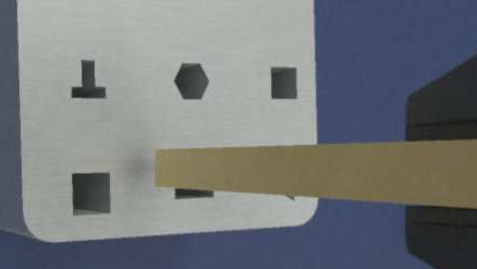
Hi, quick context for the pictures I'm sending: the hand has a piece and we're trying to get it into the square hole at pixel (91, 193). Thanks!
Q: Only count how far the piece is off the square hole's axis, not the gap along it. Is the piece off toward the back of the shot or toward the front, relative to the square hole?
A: Toward the back
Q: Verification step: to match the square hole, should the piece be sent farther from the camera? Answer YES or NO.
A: NO
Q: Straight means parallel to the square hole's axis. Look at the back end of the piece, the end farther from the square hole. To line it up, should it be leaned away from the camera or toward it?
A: Toward it
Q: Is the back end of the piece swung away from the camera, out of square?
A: Yes
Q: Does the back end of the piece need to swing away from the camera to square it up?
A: No
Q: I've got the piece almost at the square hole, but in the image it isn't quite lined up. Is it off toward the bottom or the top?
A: top
